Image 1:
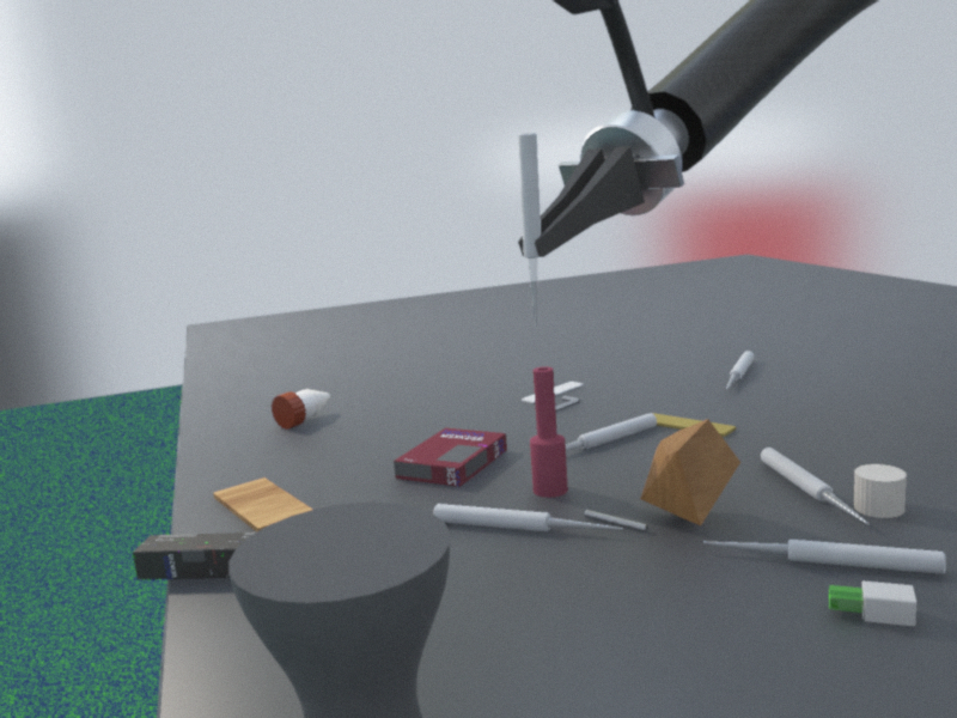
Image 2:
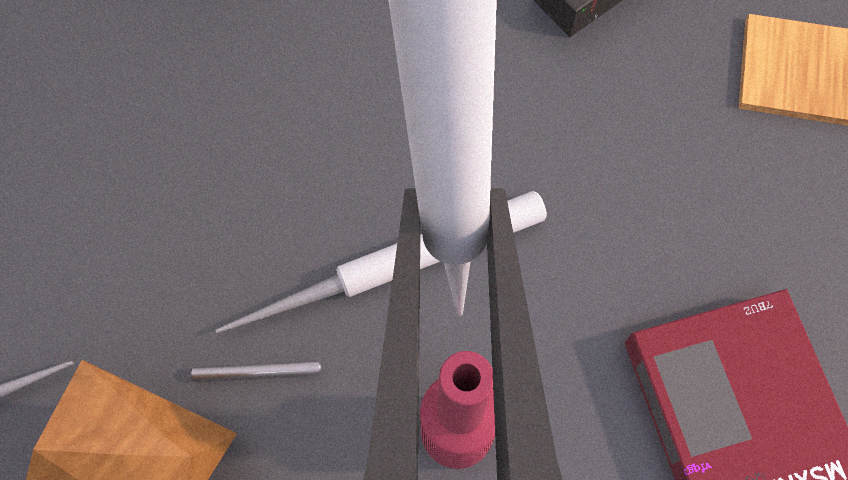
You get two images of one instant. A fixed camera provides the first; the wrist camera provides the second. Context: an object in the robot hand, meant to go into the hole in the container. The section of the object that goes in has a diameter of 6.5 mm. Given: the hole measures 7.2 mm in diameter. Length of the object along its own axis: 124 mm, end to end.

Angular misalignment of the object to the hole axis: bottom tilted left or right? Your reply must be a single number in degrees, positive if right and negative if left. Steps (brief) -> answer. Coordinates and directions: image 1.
Bottom at (535, 326)
50 mm back along its center line: (532, 251)
If it were straight, that would be at (531, 250)
The difference has a component of 1.6 px right
At about 1.55 px/mm, that's 1.6 / 1.55 = 1.0 mm
Its top leans asin(1.0 / 50) = 1° that way, so its bottom points left
=> -1

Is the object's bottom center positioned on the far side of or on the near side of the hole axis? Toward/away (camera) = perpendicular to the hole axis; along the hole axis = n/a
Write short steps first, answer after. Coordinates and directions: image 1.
Image 1: bottom at (535, 326), hole at (543, 369)
Image 2: bottom at (459, 313), hole at (466, 377)
Let g be the gap along the axis, d the offset away from image 1's camera, and s the offset to the right in image 1
s ≈ -3.1 mm
In image 1 it looks 28.5 mm out along the axis: 0.97 g + 0.25 d = 28.5
In image 2 it looks -3.8 mm across the axis (right is positive): 0.77 d - 0.63 s = -3.8
Solving: g = 31.3 mm, d = -7.5 mm
=> near side

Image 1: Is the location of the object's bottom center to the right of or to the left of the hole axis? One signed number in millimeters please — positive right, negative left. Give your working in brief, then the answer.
Bottom at (535, 326), hole at (543, 369)
Gap along the axis ≈ 31.4 mm
Pushed straight in, it lands at (538, 372)
Its miss has a component of 4.7 px left
Scale that way ≈ 1.49 px/mm
Offset = 4.7 / 1.49 = 3.2 mm
=> -3.2

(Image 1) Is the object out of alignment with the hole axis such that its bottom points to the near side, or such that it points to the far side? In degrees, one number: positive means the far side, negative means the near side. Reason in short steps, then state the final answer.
If it were straight, the object would be seen about 78° from end-on
It's seen about 76° from end-on
Its top leans 78 - 76 = 2° to the near side, so its bottom points to the far side
=> 2
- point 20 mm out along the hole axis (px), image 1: (541, 340)
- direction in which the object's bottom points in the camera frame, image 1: [0.06, 0.96, 0.28]
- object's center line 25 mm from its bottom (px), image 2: (457, 275)
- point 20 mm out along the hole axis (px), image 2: (469, 359)
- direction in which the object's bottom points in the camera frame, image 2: [0.05, 0.37, 0.93]
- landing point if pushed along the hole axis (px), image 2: (456, 347)

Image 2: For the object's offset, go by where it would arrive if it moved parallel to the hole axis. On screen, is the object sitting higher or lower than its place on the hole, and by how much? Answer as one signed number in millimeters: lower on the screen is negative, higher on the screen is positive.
+7.8 mm

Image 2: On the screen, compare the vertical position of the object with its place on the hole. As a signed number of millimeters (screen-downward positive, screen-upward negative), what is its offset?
-7.8 mm
